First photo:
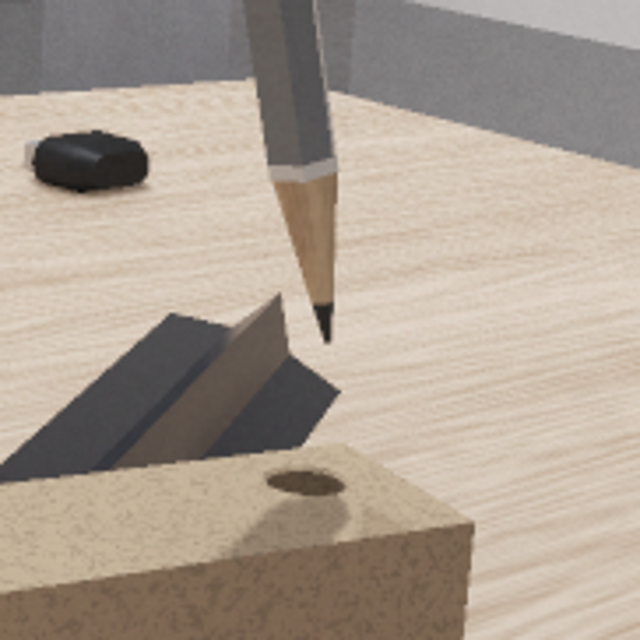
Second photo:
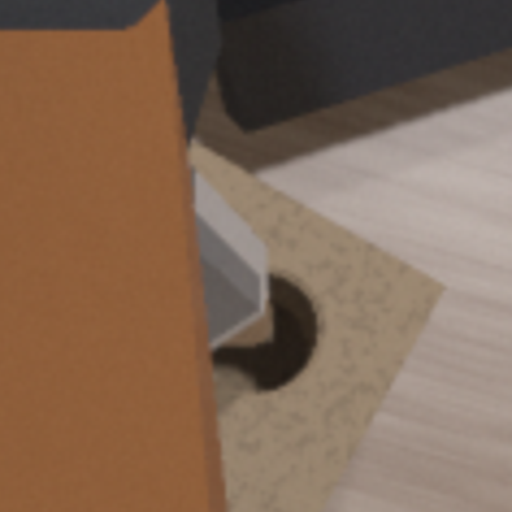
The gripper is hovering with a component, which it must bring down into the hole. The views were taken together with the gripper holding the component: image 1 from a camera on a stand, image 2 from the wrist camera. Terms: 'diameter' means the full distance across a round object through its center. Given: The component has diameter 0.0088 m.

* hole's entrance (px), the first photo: [306, 480]
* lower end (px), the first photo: [328, 342]
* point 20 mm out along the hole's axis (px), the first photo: [319, 314]
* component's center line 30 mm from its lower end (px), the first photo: [292, 88]
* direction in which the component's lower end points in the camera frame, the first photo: [0.11, 0.90, 0.42]
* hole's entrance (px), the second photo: [260, 332]
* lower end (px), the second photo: [267, 337]
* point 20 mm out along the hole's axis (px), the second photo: [263, 318]
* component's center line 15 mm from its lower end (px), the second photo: [226, 300]
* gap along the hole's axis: 16.9 mm
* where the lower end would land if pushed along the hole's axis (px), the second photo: [264, 348]
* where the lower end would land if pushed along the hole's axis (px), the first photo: [317, 481]
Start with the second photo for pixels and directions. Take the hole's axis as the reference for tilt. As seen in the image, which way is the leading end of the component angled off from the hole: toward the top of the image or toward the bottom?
bottom
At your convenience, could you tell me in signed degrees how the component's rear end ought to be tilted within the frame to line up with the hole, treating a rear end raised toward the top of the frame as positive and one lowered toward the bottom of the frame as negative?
-6°
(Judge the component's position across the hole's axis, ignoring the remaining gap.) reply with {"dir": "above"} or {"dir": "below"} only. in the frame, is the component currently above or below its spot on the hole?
{"dir": "below"}
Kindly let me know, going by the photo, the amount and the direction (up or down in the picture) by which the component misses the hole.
Down, 1.2 mm
